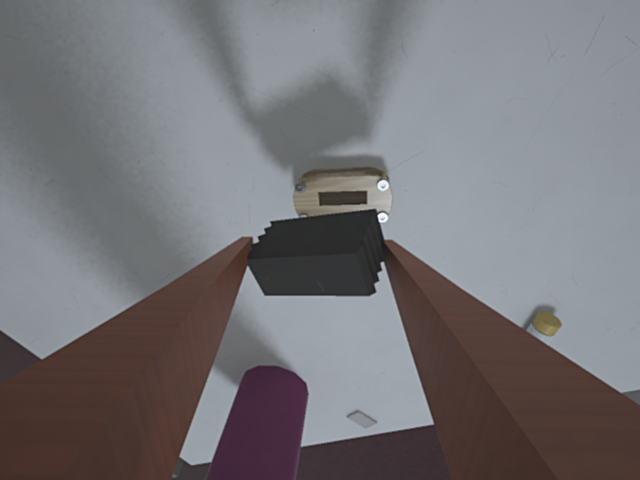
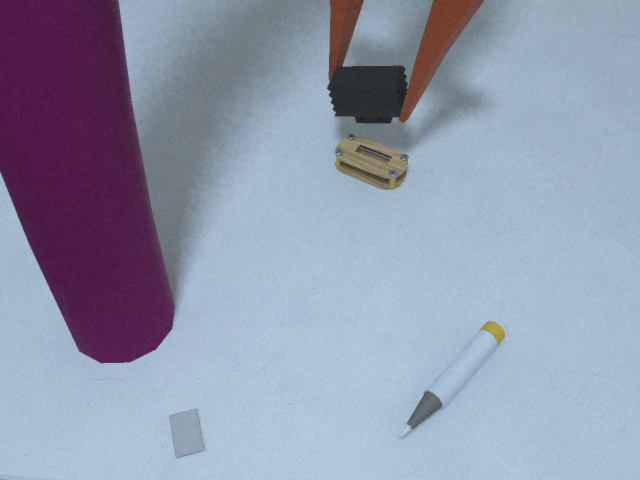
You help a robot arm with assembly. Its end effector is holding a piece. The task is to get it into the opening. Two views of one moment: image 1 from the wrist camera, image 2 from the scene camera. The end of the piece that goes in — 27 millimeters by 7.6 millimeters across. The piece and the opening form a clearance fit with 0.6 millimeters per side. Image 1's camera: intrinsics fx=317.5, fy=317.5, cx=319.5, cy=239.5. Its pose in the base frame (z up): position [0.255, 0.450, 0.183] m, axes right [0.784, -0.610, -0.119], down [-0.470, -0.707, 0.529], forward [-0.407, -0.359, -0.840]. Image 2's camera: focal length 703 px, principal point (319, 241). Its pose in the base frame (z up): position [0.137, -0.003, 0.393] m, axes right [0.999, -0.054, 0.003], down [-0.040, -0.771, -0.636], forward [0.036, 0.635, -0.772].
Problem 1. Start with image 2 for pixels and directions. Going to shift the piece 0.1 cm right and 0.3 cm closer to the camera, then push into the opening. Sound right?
No. Tilt the piece's rear end 13 degrees right, pivoting on its tip. Twist it 13 degrees clockwise, as seen from its rear end. Then make that move, and guide it straight in.
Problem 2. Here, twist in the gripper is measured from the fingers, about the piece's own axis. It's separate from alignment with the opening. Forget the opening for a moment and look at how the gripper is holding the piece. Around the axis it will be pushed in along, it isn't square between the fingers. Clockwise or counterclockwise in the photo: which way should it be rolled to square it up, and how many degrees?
clockwise, 21 degrees
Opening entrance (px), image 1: (342, 198)
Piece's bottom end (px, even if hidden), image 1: (334, 221)
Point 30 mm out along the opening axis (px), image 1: (339, 223)
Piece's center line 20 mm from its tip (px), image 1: (321, 245)
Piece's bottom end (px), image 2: (374, 120)
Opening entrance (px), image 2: (373, 154)
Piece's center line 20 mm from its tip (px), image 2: (370, 98)
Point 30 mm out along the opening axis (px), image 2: (376, 124)
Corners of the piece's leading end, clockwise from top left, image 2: (359, 116), (392, 117), (390, 123), (357, 123)
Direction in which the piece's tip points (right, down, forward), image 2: [0.22, 0.65, 0.73]
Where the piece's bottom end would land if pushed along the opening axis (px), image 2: (372, 151)
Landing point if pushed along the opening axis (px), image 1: (338, 194)
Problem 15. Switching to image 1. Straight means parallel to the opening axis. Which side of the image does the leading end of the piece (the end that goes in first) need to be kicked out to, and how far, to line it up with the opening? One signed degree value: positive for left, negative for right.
11°
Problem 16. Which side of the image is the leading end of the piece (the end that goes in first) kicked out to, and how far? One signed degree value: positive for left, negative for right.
-11°
